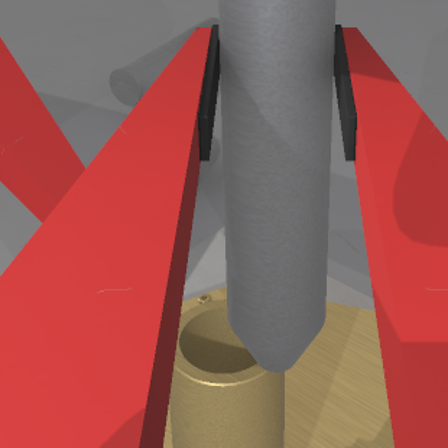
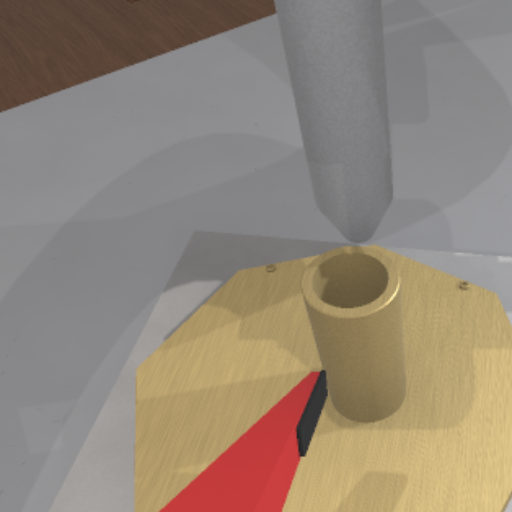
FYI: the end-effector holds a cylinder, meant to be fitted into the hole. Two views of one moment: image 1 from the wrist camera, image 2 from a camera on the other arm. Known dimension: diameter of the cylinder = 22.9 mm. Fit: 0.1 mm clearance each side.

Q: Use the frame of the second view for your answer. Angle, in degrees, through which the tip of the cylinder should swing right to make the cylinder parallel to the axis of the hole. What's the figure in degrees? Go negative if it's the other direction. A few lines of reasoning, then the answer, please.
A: Tip at [358, 232]
50 mm back along its center line: [337, 67]
If it were straight, that would be at [337, 67]
The difference has a component of 0.0 px right
At about 4.22 px/mm, that's 0.0 / 4.22 = 0.0 mm
Its back end leans asin(0.0 / 50) = 0° that way
=> 0
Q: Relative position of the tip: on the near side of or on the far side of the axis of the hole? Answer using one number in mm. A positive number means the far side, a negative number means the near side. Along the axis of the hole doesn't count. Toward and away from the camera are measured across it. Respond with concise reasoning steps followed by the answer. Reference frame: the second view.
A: The second view: tip at [358, 232], hole at [350, 279]
The first view: tip at [276, 357], hole at [225, 339]
Let g be the gap along the axis, d the offset away from the second view's camera, and s the offset to the right in the second view
s ≈ 4.6 mm
In the second view it looks 13.9 mm out along the axis: 0.71 g + 0.7 d - 0.01 s = 13.9
In the first view it looks -4.9 mm out along the axis: 0.72 g - 0.31 d - 0.62 s = -4.9
Solving: g = 4.0 mm, d = 15.9 mm
=> 15.9
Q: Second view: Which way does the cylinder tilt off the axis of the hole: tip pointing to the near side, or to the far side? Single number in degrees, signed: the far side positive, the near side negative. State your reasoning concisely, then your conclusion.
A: Tip at [358, 232]
50 mm back along its center line: [337, 67]
If it were straight, that would be at [337, 67]
The difference has a component of 0.0 px to the near side
At about 2.16 px/mm, that's 0.0 / 2.16 = 0.0 mm
Its back end leans asin(0.0 / 50) = 0° that way
=> 0
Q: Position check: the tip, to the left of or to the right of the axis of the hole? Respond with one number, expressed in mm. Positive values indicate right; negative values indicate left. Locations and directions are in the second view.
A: 4.6
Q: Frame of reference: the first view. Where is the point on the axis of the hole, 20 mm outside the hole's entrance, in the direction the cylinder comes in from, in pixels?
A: [223, 276]
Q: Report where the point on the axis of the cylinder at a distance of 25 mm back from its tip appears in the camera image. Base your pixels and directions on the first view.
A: [276, 275]
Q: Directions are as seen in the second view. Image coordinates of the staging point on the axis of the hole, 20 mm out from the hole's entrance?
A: [341, 226]
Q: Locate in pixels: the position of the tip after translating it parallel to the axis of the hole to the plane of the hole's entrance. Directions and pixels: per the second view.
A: [360, 242]
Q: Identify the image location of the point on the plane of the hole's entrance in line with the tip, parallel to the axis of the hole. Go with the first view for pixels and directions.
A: [276, 369]
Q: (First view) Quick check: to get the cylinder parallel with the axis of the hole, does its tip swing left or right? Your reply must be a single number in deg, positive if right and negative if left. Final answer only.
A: 0
